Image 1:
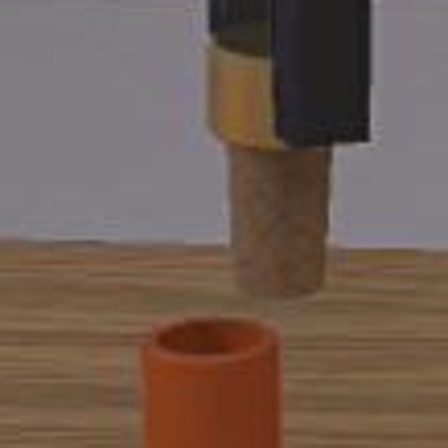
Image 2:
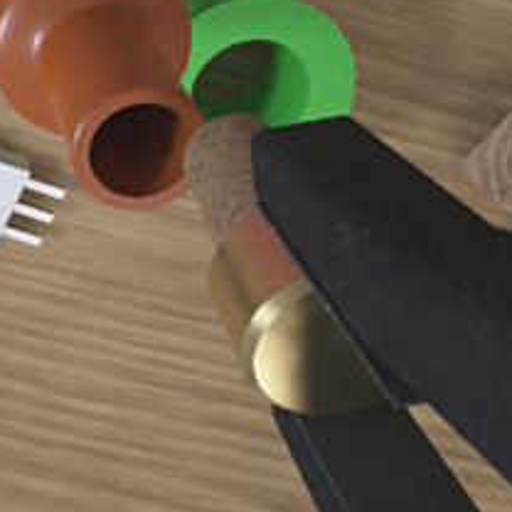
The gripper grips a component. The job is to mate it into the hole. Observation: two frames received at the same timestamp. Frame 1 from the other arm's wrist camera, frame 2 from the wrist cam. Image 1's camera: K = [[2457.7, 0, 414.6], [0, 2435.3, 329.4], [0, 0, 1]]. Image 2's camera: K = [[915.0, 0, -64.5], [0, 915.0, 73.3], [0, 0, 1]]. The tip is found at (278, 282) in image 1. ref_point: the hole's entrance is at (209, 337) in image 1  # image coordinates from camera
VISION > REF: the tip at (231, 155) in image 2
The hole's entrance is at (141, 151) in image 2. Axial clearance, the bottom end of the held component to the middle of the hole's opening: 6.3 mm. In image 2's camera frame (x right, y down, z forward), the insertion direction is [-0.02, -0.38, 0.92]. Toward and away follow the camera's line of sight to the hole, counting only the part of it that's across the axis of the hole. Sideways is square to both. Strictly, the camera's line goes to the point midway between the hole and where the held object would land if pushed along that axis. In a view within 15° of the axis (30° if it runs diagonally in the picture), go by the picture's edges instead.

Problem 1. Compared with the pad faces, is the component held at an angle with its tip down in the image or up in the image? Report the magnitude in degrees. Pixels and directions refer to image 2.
Up, 7°
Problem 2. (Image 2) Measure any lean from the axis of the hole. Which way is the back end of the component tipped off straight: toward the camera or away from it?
The back end is tipped away from the camera.
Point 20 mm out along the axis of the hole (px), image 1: (204, 189)
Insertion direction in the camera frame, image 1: [0.00, 0.95, 0.32]
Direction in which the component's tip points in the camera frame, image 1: [-0.03, 0.92, 0.40]
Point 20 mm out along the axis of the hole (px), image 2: (181, 234)
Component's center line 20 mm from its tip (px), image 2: (292, 259)
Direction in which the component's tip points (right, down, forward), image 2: [-0.03, -0.46, 0.89]
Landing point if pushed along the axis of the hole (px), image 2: (216, 133)
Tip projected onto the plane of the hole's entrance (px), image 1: (279, 327)
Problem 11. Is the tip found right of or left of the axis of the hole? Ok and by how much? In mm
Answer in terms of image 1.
Right, 9.2 mm
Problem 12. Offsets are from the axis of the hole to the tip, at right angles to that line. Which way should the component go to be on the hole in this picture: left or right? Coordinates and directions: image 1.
left
